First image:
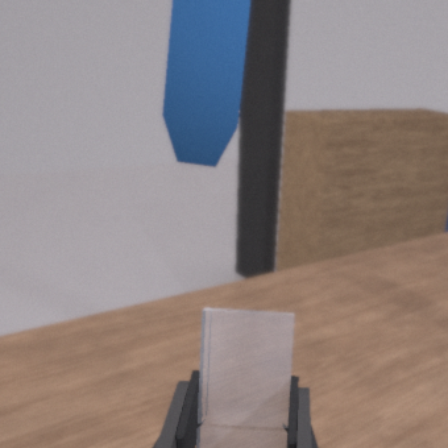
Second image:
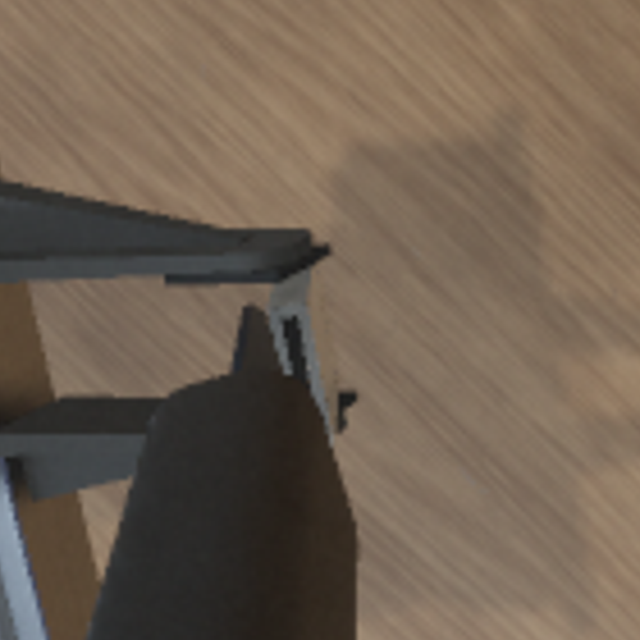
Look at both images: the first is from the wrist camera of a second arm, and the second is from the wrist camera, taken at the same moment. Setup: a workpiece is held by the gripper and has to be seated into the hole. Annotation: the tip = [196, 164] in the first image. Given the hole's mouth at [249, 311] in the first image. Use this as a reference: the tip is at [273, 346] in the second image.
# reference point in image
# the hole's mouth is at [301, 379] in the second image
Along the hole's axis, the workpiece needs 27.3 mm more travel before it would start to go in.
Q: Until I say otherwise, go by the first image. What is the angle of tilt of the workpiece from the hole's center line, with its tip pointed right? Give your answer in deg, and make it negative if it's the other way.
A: -3
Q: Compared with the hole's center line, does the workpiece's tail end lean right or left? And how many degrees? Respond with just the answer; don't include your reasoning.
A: 3° right
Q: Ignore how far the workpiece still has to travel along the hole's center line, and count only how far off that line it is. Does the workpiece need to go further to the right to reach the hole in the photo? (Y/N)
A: Y
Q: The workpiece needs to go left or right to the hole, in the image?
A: Right
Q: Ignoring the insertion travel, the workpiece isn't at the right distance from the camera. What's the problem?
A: It's too far from the camera.
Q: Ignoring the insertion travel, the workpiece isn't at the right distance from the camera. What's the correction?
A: Bring it closer to the camera.
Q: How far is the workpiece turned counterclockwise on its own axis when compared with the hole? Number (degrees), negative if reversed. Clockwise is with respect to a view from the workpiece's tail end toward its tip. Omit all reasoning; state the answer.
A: 6
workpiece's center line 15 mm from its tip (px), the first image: [204, 82]
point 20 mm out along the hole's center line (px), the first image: [254, 207]
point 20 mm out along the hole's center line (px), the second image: [293, 433]
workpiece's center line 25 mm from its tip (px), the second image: [260, 436]
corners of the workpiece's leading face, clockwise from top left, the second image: [260, 313], [265, 312], [286, 378], [281, 379]
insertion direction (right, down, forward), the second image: [-0.02, -0.36, 0.93]
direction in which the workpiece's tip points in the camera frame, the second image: [-0.03, -0.41, 0.91]
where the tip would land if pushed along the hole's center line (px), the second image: [286, 282]
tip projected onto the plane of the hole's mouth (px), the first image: [190, 307]
